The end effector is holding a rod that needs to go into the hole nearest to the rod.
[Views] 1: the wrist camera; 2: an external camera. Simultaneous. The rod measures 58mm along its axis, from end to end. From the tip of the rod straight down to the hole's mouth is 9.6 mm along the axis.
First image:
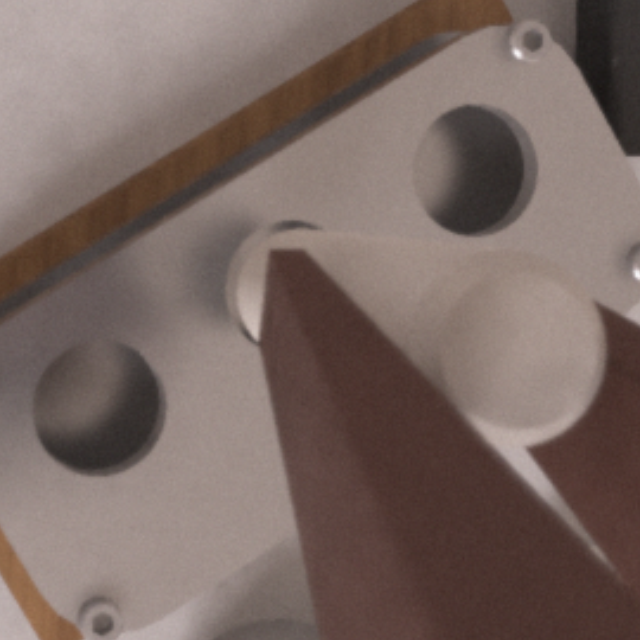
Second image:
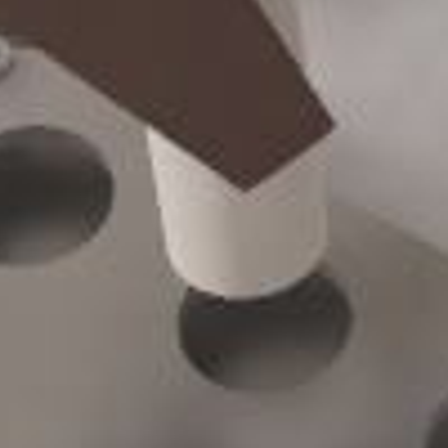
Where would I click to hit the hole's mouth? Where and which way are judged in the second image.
(265, 318)

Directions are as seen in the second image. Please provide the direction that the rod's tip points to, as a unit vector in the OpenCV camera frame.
[-0.01, 0.67, 0.75]

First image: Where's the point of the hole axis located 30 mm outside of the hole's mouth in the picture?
(397, 322)

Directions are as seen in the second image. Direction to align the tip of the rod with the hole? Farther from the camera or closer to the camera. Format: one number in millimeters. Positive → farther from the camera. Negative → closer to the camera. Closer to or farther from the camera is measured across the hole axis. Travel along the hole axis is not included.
-4

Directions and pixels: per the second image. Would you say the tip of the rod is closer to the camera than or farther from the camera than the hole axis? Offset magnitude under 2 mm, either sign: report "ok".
farther

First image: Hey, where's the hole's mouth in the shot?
(290, 287)

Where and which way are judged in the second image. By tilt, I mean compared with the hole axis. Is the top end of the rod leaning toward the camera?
No

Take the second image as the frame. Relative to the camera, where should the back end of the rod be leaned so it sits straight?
Toward the camera

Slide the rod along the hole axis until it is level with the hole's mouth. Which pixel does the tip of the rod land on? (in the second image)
(258, 294)

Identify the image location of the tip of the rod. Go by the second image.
(249, 248)

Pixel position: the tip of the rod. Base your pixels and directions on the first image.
(297, 292)

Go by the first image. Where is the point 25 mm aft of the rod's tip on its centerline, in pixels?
(369, 311)

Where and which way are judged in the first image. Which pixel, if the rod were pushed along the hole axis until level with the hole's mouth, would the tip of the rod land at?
(268, 283)

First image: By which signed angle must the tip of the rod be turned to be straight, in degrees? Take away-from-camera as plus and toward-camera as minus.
-7°

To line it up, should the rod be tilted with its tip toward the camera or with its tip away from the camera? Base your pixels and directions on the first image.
Tilt it 7° with its tip toward the camera.

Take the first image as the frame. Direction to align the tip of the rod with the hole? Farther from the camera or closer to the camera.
farther

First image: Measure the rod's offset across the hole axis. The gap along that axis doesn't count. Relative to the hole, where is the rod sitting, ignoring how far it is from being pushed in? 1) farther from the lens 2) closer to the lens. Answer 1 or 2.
2
